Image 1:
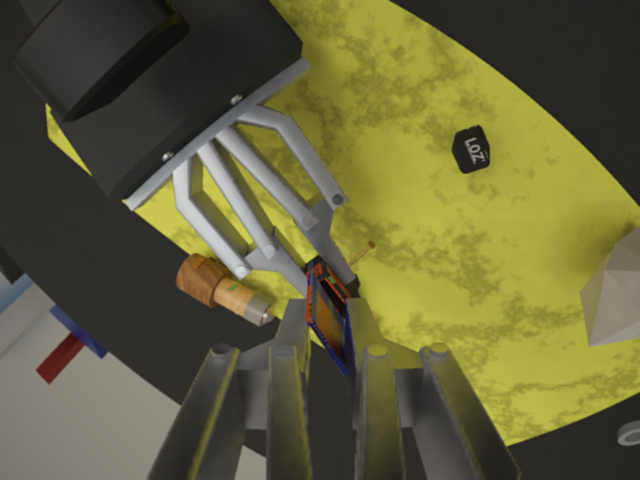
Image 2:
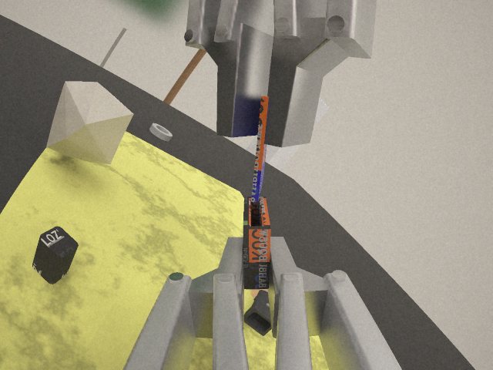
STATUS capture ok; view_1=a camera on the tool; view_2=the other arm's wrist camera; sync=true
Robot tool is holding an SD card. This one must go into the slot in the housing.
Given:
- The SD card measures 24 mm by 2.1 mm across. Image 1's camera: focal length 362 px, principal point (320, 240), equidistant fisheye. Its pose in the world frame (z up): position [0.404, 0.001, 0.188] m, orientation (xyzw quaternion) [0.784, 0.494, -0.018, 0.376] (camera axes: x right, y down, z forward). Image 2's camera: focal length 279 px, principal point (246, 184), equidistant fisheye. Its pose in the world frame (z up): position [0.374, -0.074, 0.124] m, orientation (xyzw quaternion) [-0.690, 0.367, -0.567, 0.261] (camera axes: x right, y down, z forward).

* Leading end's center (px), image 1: (326, 299)
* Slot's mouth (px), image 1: (339, 305)
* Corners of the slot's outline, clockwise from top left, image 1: (316, 284), (324, 278), (360, 323), (353, 329)
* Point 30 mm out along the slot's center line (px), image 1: (349, 340)
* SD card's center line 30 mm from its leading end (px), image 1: (328, 344)
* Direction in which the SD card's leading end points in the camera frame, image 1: [0.00, -0.31, 0.95]
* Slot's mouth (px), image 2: (255, 210)
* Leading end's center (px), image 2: (257, 190)
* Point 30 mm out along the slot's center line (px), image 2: (255, 134)
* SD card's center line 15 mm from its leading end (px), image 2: (262, 148)
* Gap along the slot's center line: 12.1 mm
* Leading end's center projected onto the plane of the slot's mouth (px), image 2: (257, 222)
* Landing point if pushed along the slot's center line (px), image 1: (324, 287)
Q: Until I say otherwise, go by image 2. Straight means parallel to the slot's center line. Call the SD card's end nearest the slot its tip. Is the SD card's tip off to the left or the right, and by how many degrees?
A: The left, 6°
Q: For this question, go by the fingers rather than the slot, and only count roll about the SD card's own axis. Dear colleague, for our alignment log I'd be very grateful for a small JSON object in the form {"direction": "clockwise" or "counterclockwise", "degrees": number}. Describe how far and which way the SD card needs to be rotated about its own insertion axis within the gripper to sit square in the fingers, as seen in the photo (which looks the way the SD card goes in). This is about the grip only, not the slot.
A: {"direction": "clockwise", "degrees": 29}
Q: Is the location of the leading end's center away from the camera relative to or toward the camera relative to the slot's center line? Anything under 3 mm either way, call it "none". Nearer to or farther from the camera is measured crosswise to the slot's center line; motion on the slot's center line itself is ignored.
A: Toward
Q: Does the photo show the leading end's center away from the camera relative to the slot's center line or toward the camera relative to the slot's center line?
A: Toward
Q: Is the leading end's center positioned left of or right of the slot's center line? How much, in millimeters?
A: Right, 0.7 mm
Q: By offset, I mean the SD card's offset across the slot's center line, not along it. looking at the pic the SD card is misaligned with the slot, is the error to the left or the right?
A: to the right
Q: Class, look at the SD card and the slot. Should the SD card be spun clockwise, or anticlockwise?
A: anticlockwise
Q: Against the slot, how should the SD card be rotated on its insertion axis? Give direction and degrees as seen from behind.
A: Anticlockwise 7°
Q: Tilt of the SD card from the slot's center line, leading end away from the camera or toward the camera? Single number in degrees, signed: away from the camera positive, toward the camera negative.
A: -1
